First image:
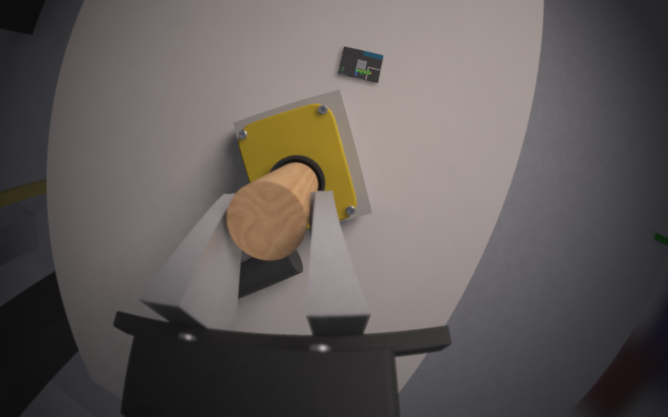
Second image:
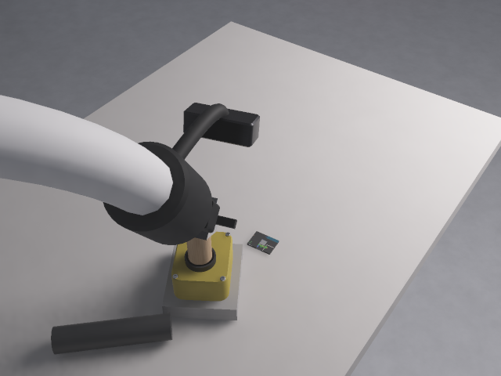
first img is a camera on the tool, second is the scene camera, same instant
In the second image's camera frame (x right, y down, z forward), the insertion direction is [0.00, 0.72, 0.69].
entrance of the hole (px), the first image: (295, 185)
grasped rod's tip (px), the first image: (295, 185)
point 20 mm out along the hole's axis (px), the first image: (290, 191)
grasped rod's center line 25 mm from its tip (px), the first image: (288, 193)
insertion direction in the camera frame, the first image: [-0.01, -0.25, 0.97]
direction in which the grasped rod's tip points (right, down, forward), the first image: [-0.01, -0.24, 0.97]
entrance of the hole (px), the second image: (200, 255)
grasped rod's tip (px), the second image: (200, 255)
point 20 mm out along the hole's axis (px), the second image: (199, 243)
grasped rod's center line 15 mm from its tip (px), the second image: (199, 246)
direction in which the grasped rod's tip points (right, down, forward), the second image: [0.00, 0.73, 0.69]
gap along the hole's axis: 0 mm
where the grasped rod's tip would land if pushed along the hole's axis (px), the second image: (200, 255)
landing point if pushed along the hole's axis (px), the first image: (295, 185)
